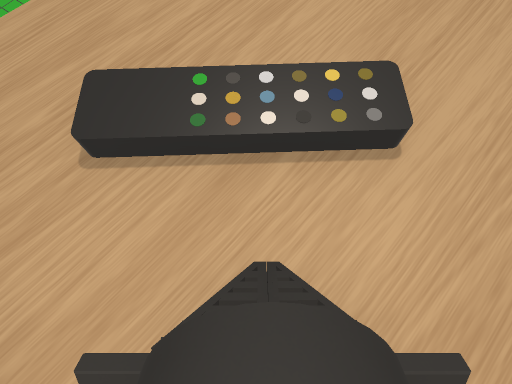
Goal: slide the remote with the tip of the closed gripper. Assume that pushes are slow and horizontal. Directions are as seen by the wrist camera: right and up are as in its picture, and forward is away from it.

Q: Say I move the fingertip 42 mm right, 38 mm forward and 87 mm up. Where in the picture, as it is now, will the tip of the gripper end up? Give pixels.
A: (345, 82)

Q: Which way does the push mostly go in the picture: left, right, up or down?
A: up

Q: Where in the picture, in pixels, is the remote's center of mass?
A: (242, 108)

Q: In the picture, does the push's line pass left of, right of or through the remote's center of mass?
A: Right of it

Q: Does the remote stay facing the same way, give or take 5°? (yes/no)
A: no
